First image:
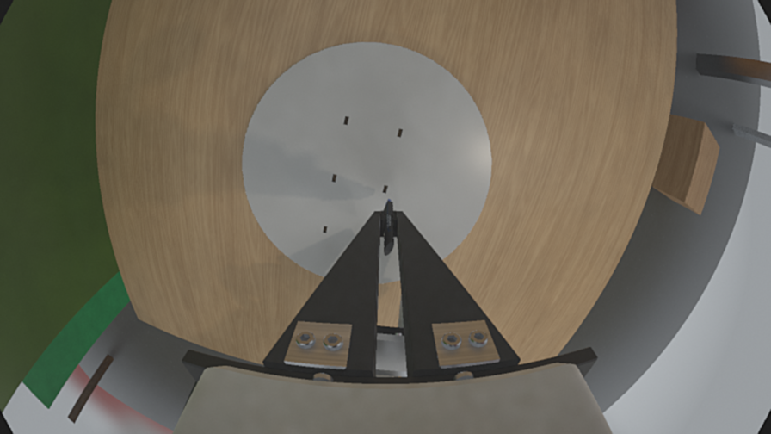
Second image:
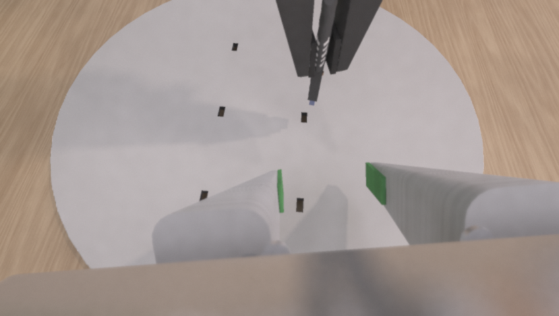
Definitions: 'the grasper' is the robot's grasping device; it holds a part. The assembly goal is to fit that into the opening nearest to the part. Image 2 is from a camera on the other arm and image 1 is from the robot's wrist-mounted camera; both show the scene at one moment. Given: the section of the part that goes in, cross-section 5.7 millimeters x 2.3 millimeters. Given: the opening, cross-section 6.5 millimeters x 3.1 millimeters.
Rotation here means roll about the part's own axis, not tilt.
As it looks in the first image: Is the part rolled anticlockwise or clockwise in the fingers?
clockwise

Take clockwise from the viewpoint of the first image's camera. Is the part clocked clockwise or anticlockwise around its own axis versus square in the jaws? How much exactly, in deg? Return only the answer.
22.3° clockwise

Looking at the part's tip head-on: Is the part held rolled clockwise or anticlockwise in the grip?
anticlockwise
